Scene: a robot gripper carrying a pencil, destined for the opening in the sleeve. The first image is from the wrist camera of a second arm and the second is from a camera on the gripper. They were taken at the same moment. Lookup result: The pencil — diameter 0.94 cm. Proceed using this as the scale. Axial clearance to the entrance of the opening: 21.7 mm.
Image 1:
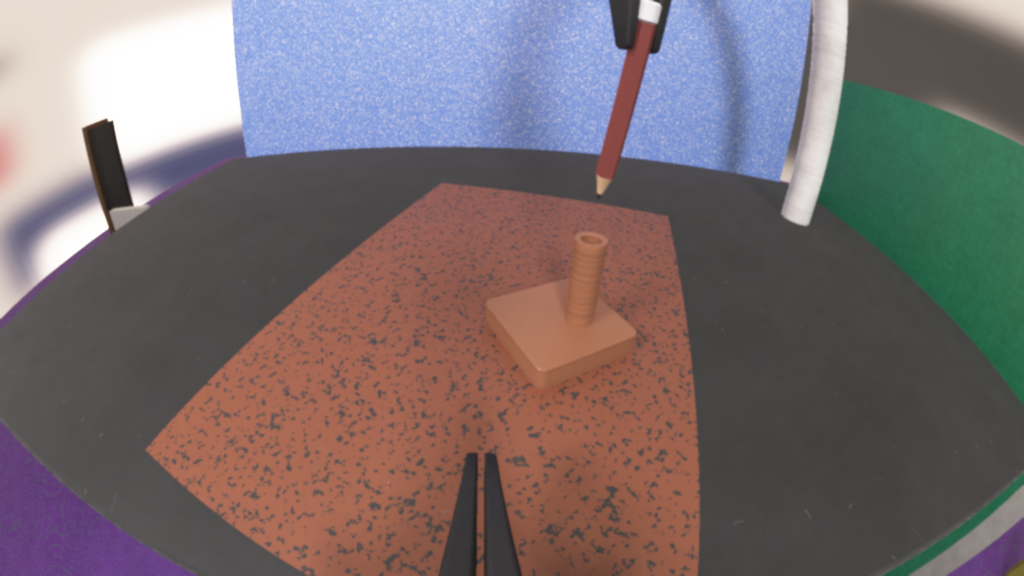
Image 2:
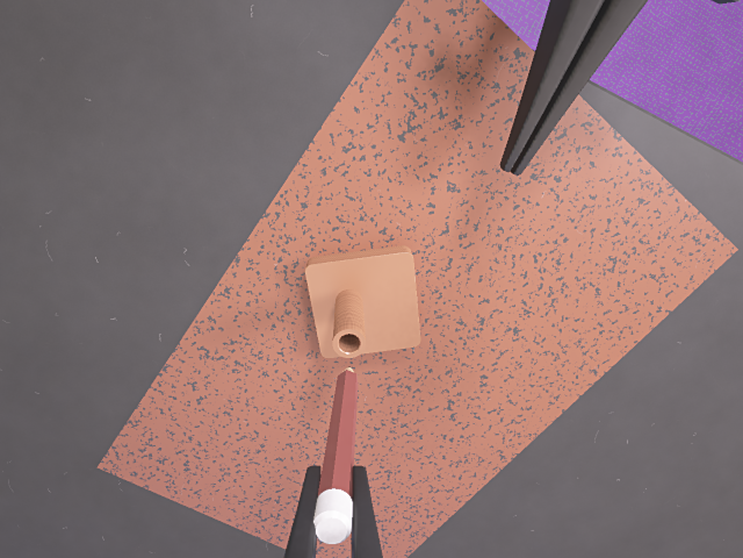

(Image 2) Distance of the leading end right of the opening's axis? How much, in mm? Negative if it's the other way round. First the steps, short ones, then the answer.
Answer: Leading end at x=349, y=367, opening at x=349, y=343
Gap along the axis ≈ 21.7 mm
Pushed straight in, it lands at x=349, y=342
Its miss has a component of 0.0 px left
Scale that way ≈ 1.99 px/mm
Offset = 0.0 / 1.99 = 0.0 mm
=> 0.0
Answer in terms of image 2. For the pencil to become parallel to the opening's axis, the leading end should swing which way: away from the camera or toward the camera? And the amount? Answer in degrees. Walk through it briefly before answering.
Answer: Leading end at x=349, y=367
50 mm back along its center line: x=342, y=428
If it were straight, that would be at x=349, y=449
The difference has a component of 19.8 px toward the camera
At about 2.3 px/mm, that's 19.8 / 2.3 = 8.6 mm
Its rear end leans asin(8.6 / 50) = 10° that way, so its leading end points away from the camera
=> Toward, 10°
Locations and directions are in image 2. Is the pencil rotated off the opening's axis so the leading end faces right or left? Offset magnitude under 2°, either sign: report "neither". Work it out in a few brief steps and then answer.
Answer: Leading end at x=349, y=367
50 mm back along its center line: x=342, y=428
If it were straight, that would be at x=349, y=449
The difference has a component of 6.7 px left
At about 2.93 px/mm, that's 6.7 / 2.93 = 2.3 mm
Its rear end leans asin(2.3 / 50) = 3° that way, so its leading end points right
=> Right
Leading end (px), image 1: x=598, y=198
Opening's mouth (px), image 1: x=591, y=239
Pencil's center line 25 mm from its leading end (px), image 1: x=611, y=151
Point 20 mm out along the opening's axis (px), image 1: x=596, y=201
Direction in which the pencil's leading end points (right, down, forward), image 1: [-0.14, 0.73, 0.66]
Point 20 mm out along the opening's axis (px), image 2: x=349, y=366
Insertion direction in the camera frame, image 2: [-0.05, -0.37, 0.93]
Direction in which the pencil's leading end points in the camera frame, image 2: [-0.01, -0.21, 0.98]
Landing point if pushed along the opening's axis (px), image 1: x=592, y=239
